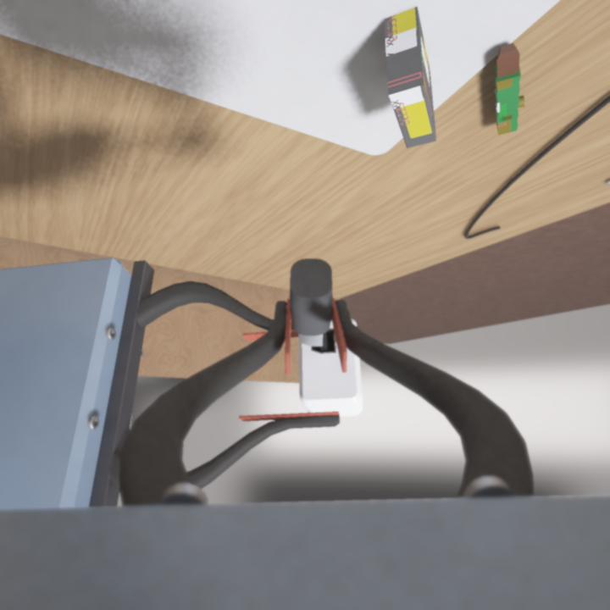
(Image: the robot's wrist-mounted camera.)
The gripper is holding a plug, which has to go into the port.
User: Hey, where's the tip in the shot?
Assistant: (311, 336)
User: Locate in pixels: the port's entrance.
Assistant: (323, 341)
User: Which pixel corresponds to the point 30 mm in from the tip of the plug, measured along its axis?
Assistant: (311, 281)
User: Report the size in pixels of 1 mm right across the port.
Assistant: 2.9
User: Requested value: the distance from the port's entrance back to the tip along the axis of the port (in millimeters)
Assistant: 4 mm
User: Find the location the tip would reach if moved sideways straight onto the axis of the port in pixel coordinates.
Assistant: (321, 336)
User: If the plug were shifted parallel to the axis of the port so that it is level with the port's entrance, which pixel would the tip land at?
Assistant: (312, 340)
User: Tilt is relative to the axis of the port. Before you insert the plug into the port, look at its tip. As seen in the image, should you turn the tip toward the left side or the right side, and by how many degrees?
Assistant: The right side, 9.3 degrees
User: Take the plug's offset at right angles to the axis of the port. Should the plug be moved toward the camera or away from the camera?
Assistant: toward the camera
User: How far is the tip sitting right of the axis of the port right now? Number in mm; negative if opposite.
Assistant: -3
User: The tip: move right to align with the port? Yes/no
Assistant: Yes
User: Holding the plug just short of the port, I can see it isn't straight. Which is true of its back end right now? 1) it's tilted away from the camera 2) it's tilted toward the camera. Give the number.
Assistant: 1
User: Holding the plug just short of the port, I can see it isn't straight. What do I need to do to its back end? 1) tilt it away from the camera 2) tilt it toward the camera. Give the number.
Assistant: 2
